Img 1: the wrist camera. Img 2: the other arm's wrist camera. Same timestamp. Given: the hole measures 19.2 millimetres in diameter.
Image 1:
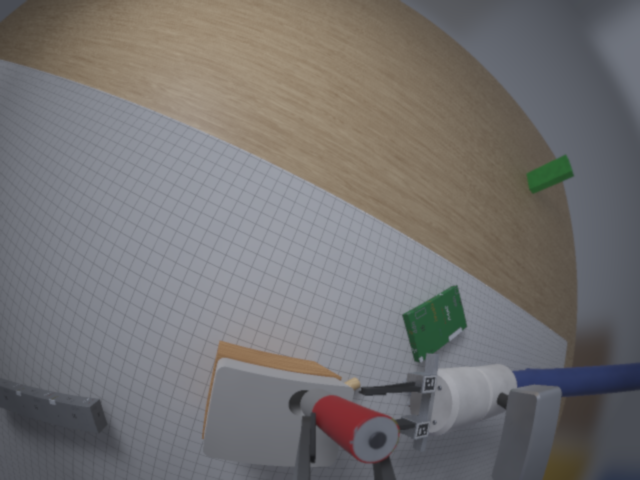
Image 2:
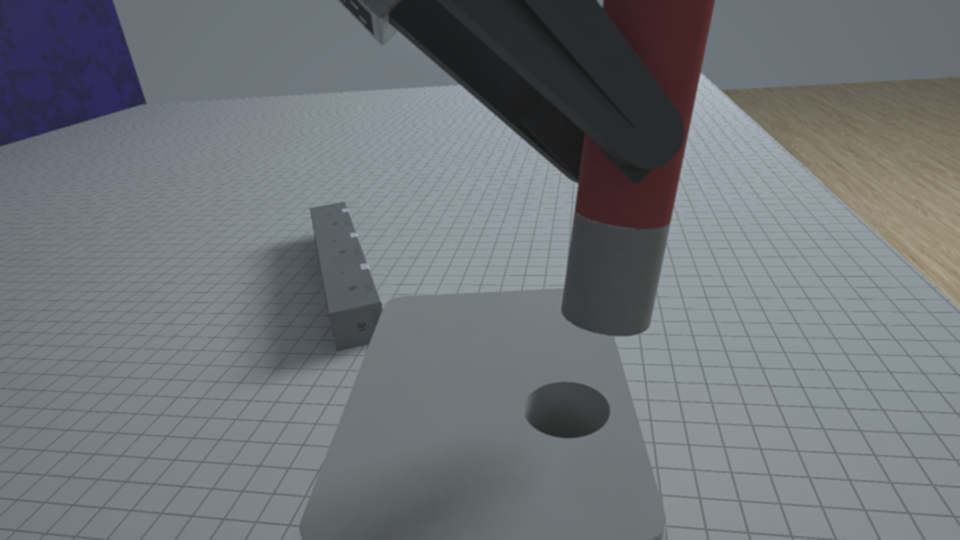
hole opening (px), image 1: (303, 403)
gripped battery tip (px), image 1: (316, 403)
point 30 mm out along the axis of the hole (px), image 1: (320, 422)
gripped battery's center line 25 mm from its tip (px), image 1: (332, 414)
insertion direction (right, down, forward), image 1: [-0.36, 0.23, 0.90]
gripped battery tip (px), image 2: (604, 317)
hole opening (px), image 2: (566, 408)
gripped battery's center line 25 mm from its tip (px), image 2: (624, 200)
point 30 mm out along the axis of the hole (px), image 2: (563, 290)
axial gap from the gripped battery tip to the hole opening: 22.6 mm
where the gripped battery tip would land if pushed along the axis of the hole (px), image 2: (603, 403)
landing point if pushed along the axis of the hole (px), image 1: (304, 391)

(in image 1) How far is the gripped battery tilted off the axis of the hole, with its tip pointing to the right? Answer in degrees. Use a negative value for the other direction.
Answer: 3

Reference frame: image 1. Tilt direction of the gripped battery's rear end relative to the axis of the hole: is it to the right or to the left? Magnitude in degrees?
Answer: 3° left

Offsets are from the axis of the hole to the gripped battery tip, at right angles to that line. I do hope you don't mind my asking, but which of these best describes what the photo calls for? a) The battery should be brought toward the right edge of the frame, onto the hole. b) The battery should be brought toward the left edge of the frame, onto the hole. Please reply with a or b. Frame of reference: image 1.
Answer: b

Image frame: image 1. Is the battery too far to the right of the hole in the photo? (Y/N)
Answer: Y

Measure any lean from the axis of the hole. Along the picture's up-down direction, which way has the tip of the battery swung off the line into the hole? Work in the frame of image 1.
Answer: Downward

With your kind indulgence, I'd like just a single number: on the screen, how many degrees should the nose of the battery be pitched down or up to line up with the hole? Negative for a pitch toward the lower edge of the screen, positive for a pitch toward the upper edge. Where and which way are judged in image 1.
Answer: +10°

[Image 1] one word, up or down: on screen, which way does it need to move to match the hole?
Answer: down

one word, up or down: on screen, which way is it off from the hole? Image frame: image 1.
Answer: up
